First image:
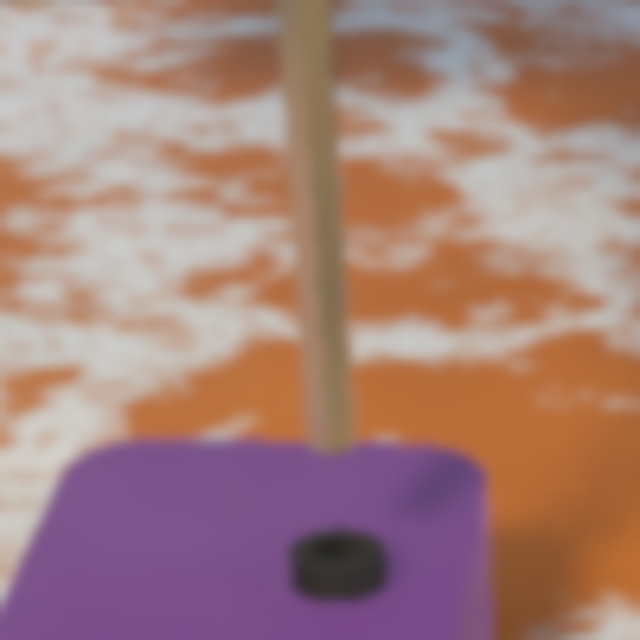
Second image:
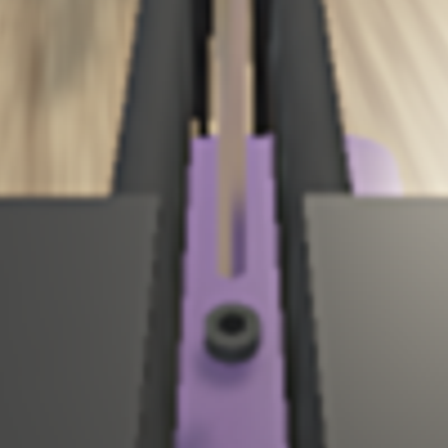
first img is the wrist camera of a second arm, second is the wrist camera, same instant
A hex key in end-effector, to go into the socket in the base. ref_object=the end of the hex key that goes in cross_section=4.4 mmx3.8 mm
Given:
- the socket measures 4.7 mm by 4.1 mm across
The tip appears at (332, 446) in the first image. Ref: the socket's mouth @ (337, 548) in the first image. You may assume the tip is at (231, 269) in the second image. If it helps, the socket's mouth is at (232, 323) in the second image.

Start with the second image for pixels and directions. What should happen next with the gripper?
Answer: It's lined up and straight, so push it straight in.

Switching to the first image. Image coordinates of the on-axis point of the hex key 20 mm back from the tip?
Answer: (316, 203)

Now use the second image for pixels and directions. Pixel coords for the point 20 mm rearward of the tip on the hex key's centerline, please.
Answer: (231, 143)

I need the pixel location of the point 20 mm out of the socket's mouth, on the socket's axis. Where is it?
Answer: (232, 201)

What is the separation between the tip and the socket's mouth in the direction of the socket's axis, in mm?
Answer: 9.0

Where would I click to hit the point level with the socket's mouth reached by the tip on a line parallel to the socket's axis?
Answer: (231, 323)

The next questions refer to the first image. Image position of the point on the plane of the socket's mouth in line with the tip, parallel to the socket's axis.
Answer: (338, 549)
